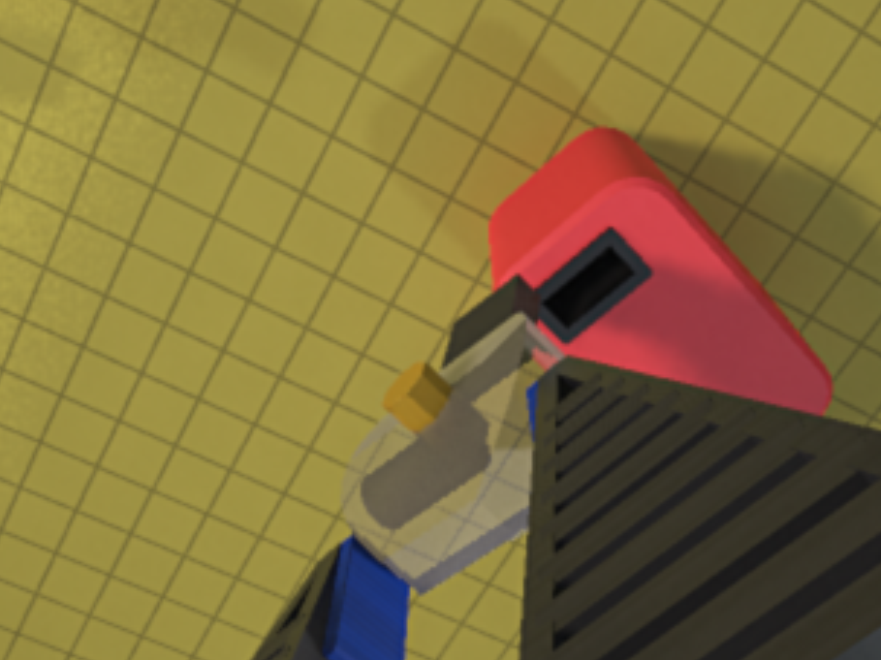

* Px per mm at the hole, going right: 4.8

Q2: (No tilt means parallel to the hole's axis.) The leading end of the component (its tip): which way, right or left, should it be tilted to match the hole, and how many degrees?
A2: Left, 9°

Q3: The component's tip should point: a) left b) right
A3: a

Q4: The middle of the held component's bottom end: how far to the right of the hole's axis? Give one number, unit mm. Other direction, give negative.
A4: -18.6

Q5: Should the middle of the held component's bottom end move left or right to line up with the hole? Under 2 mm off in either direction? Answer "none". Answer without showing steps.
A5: Right
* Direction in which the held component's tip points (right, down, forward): [0.12, -0.45, 0.88]
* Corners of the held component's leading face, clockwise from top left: (456, 320), (517, 272), (538, 294), (477, 341)
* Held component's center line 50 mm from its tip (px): (461, 478)
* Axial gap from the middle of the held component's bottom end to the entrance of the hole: 21.3 mm
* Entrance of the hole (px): (588, 288)

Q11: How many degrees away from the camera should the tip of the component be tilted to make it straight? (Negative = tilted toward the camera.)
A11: 4°

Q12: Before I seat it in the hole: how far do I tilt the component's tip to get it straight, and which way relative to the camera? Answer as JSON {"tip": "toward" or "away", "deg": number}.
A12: {"tip": "away", "deg": 4}
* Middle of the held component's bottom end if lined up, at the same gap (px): (602, 330)
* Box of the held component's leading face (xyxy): [456, 272, 538, 341]
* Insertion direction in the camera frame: [-0.01, -0.36, 0.93]
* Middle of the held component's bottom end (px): (496, 307)
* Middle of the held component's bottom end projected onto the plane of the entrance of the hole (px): (493, 267)

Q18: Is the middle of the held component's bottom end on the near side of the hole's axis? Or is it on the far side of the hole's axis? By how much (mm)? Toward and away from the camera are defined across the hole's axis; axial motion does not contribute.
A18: Near side, 9.2 mm
